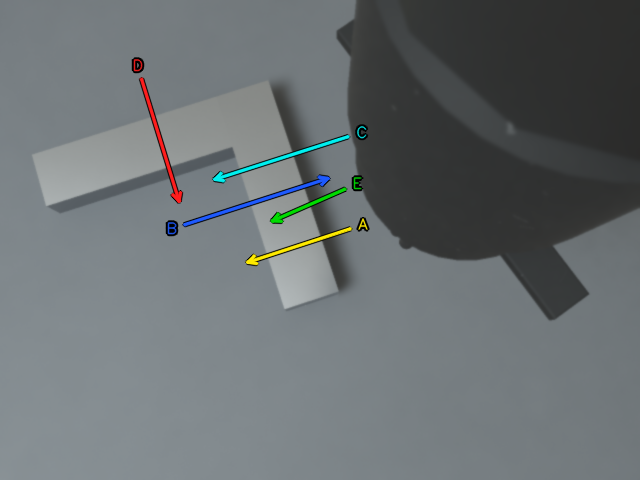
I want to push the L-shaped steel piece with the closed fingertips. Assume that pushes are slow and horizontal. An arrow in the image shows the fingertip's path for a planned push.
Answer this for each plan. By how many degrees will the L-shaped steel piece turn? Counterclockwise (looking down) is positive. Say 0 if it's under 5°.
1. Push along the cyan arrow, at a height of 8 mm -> 0
